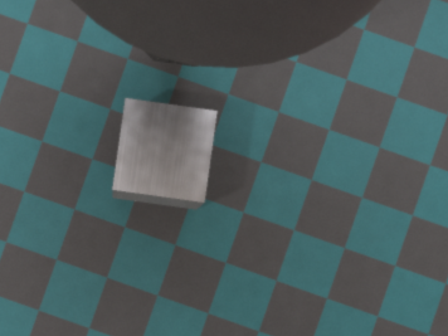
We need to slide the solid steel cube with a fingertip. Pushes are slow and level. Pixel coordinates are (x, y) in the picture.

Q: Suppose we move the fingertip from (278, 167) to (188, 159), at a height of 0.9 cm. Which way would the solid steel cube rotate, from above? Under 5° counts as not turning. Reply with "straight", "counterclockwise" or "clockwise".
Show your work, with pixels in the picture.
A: In the picture, it goes mostly left.
The center of mass is at (162, 156).
The push's line passes through the center of mass.
Pushing left, through the center of mass, slides it with almost no turn.
Answer: straight
